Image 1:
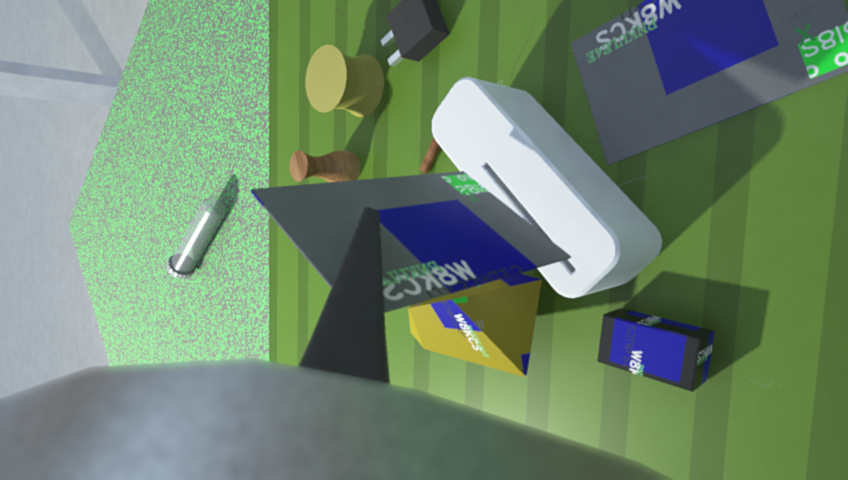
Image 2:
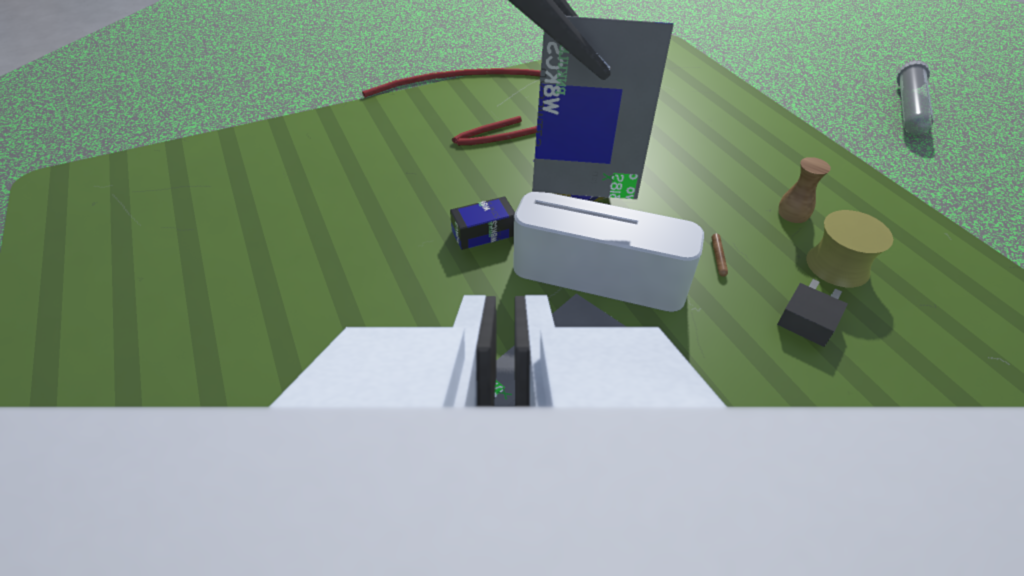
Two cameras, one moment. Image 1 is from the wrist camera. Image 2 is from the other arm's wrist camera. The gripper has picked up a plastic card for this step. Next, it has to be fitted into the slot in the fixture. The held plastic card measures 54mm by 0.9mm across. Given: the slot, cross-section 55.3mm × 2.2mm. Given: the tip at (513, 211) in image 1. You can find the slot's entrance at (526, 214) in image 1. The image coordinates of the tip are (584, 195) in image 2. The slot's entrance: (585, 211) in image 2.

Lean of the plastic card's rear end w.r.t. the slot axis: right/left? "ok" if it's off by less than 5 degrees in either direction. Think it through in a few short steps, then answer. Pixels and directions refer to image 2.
Tip at (584, 195)
50 mm back along its center line: (597, 101)
If it were straight, that would be at (595, 107)
The difference has a component of 1.3 px right
At about 2.21 px/mm, that's 1.3 / 2.21 = 0.6 mm
Its rear end leans asin(0.6 / 50) = 1° that way, so its tip points left
Answer: ok
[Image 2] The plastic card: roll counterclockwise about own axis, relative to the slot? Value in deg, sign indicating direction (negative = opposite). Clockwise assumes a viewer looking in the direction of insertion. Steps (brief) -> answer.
Across its tip, its midline runs from (534, 191) to (634, 199)
Matched to the slot, that would run from (536, 186) to (634, 205)
So it's rolled about 13° counterclockwise
Answer: +13
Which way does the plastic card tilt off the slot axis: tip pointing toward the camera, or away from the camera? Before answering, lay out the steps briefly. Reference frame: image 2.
Tip at (584, 195)
50 mm back along its center line: (597, 101)
If it were straight, that would be at (595, 107)
The difference has a component of 6.6 px away from the camera
At about 1.14 px/mm, that's 6.6 / 1.14 = 5.8 mm
Its rear end leans asin(5.8 / 50) = 7° that way, so its tip points toward the camera
Answer: Toward
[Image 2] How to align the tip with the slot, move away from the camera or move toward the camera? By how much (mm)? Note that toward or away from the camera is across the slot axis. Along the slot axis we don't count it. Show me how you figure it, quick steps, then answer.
Image 2: tip at (584, 195), slot at (585, 211)
Image 1: tip at (513, 211), slot at (526, 214)
Let g be the gap along the axis, d the offset away from image 2's camera, and s the offset to the right in image 2
s ≈ -1.5 mm
In image 2 it looks 8.3 mm out along the axis: 0.77 g + 0.63 d = 8.3
In image 1 it looks -1.3 mm across the axis (down is positive): 0.76 d - 0.65 s = -1.3
Solving: g = 13.2 mm, d = -3.0 mm
Answer: Away, 3.0 mm
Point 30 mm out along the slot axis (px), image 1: (477, 217)
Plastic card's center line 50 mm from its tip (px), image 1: (406, 229)
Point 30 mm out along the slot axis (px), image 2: (591, 165)
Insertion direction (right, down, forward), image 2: [-0.01, 0.68, 0.73]
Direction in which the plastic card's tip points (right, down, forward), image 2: [-0.04, 0.76, 0.65]
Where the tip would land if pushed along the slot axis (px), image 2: (582, 215)
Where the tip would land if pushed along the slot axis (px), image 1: (533, 210)
